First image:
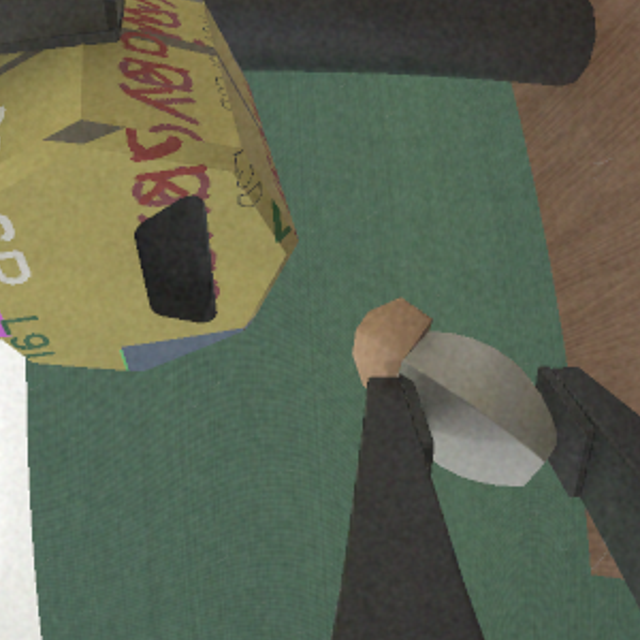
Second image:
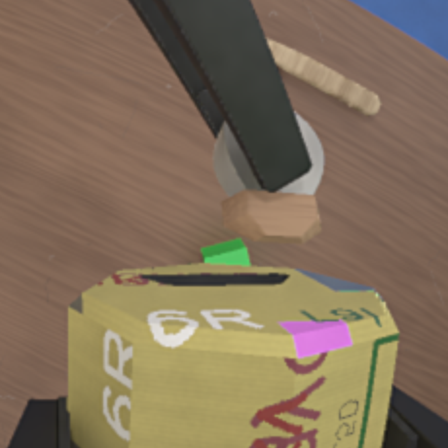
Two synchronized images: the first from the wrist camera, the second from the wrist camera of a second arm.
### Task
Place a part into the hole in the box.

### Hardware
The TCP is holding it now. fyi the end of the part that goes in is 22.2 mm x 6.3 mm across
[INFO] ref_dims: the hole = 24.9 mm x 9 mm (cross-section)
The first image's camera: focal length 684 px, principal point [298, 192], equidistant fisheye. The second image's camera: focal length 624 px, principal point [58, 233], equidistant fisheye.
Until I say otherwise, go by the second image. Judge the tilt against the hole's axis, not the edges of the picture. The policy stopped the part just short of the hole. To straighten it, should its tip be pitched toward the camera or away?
Its tip should be pitched away from the camera.
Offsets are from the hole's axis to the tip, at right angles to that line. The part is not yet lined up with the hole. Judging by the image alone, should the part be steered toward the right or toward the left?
Toward the left
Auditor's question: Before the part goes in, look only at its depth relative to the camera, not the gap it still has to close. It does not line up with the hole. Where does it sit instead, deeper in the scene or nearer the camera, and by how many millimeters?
Deeper in the scene, 30.1 mm
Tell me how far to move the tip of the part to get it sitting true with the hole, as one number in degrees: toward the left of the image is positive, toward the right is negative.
9°
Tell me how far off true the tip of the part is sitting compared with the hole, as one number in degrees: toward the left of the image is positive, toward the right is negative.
-9°
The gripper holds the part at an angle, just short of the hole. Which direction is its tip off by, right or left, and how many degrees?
Right, 9 degrees
